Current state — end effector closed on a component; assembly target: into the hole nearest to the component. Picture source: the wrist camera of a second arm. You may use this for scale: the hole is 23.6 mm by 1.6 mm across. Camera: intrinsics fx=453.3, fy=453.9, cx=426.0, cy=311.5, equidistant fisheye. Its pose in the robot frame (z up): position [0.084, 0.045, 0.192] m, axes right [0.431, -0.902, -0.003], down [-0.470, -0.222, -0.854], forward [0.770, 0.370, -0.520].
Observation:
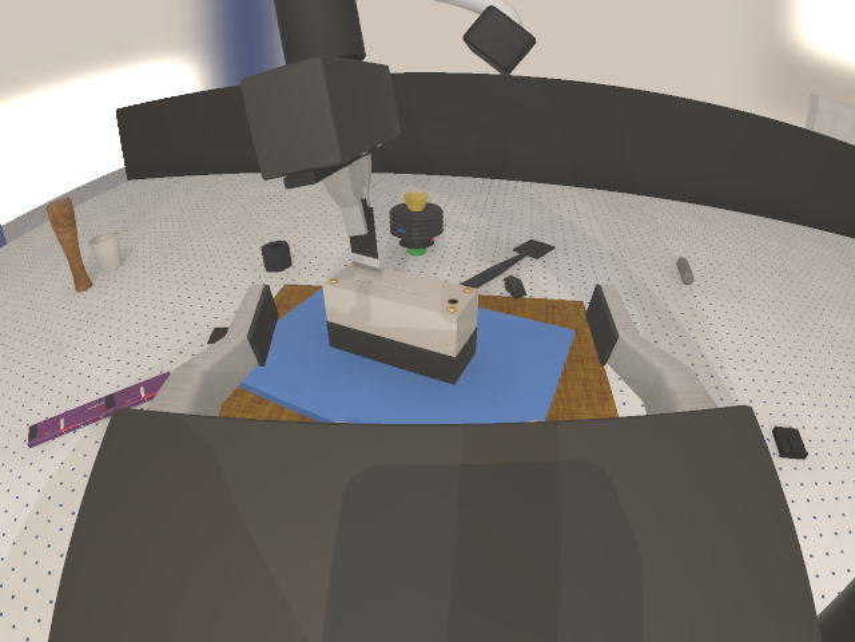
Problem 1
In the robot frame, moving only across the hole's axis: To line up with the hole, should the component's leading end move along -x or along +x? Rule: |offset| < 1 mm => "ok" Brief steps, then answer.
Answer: Move right ≈ -5.2 mm, along [0.57, -0.82, 0.00]
Move farther from the camera ≈ -0.2 mm, along [0.82, 0.57, 0.00]
x: -5.2 × 0.57 + -0.2 × 0.82 = -3.1 mm
Answer: -x
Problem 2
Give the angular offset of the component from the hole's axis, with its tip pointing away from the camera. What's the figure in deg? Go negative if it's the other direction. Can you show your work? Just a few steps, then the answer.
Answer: If it were straight, the component would be seen about 64° from end-on
It's seen about 64° from end-on
Its rear end leans 64 - 64 = 0°
Answer: 0
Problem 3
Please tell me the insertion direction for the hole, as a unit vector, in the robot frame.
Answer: [0.00, 0.00, -1.00]
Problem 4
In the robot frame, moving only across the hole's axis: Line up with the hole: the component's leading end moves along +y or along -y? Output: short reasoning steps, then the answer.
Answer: Move right ≈ -5.2 mm, along [0.57, -0.82, 0.00]
Move farther from the camera ≈ -0.2 mm, along [0.82, 0.57, 0.00]
y: -5.2 × -0.82 + -0.2 × 0.57 = 4.2 mm
Answer: +y
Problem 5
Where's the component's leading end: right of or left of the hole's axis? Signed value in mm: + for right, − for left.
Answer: 5.2
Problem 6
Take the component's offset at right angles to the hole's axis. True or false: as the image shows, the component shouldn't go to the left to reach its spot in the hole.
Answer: False
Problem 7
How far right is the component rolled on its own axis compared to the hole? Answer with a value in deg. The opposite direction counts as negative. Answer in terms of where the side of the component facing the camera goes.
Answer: -9
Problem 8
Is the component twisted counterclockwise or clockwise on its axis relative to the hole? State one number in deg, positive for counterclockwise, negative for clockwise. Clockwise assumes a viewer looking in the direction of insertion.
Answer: -9
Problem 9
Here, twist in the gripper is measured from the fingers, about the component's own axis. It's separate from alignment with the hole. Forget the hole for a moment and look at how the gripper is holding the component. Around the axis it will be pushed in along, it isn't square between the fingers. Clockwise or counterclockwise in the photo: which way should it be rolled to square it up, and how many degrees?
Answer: counterclockwise, 26 degrees
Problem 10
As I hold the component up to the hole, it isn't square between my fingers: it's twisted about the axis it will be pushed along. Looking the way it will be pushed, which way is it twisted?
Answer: Clockwise
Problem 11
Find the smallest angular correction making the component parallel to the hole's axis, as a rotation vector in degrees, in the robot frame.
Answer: [2, 2, 0]
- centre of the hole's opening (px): (359, 279)
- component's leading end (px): (366, 269)
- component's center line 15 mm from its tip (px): (363, 248)
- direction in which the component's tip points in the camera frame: [0.05, 0.84, 0.53]
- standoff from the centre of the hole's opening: 7.0 mm
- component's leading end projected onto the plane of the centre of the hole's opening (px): (367, 279)
